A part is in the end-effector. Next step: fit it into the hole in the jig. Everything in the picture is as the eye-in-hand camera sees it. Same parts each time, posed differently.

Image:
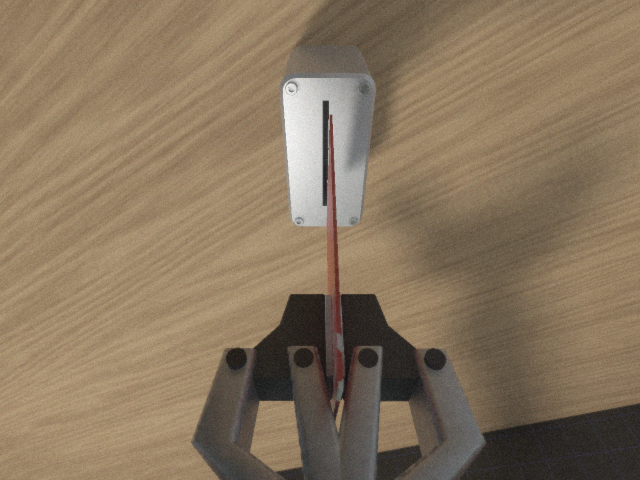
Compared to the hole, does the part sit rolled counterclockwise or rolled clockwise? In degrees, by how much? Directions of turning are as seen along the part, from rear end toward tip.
0°

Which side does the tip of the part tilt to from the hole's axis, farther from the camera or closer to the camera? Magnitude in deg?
closer, 11°

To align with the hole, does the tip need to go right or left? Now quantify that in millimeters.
left, 1.4 mm

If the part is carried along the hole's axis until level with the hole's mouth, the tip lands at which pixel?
[327, 143]

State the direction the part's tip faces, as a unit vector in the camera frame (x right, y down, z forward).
[0.00, -0.78, 0.62]

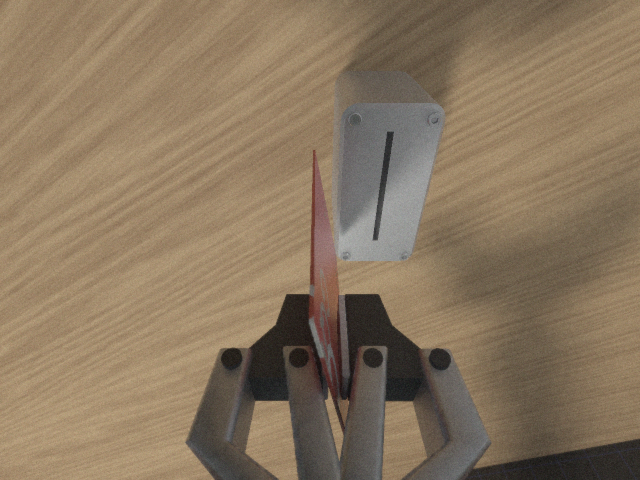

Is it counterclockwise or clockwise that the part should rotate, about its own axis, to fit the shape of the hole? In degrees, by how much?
clockwise, 11°

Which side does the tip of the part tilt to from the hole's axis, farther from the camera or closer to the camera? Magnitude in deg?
farther, 3°

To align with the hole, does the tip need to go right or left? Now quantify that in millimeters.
right, 25.7 mm

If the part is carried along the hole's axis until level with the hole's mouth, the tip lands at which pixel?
[325, 197]

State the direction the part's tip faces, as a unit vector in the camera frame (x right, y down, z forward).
[-0.01, -0.57, 0.82]

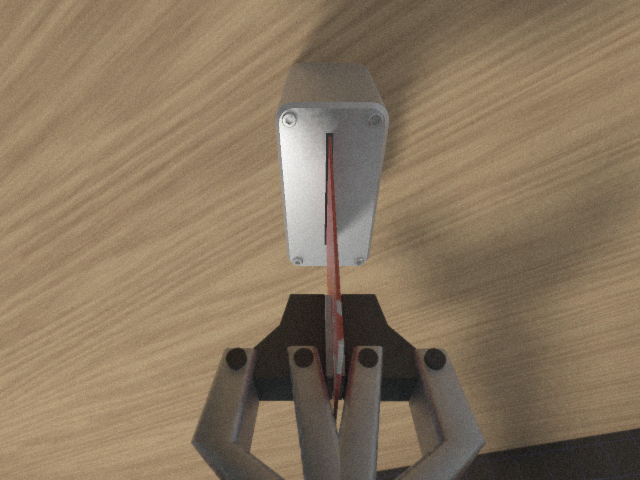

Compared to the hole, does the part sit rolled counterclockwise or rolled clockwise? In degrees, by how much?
0°

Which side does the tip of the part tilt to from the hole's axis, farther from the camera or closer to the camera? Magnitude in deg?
0°

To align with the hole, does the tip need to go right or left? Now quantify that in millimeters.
0.0 mm

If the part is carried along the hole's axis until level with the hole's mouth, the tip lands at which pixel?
[328, 196]

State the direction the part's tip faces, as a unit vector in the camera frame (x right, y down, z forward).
[0.00, -0.66, 0.75]

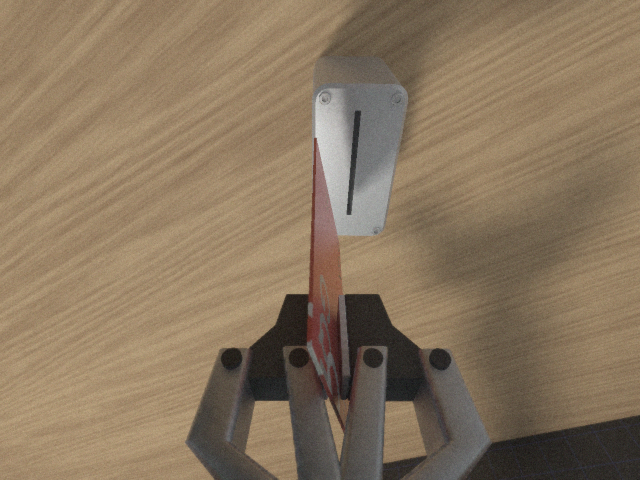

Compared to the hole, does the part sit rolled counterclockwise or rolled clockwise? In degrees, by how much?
counterclockwise, 12°

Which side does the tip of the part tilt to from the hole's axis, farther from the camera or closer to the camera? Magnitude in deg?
closer, 1°

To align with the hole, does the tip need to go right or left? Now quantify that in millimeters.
right, 12.6 mm

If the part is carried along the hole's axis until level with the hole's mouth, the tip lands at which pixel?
[327, 167]

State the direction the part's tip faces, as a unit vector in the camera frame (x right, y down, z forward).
[0.00, -0.66, 0.75]

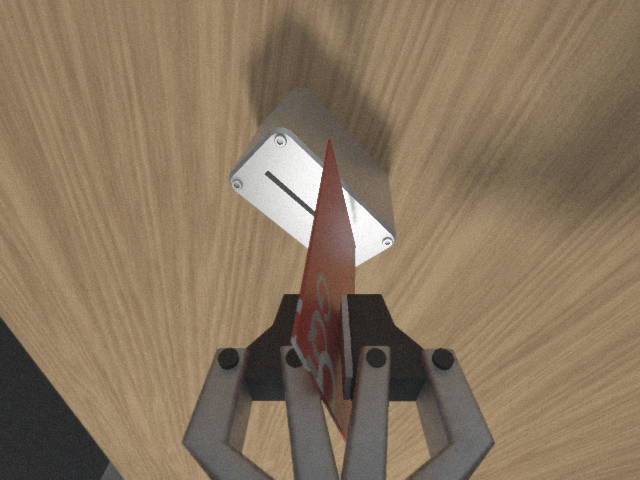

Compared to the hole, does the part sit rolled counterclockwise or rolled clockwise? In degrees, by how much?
clockwise, 31°

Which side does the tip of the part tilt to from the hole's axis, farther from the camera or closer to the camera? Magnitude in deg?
0°

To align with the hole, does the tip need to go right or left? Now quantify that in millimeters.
left, 13.9 mm

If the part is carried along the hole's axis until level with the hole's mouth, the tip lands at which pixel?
[344, 187]

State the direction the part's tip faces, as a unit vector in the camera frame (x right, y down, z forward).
[0.10, -0.65, 0.76]
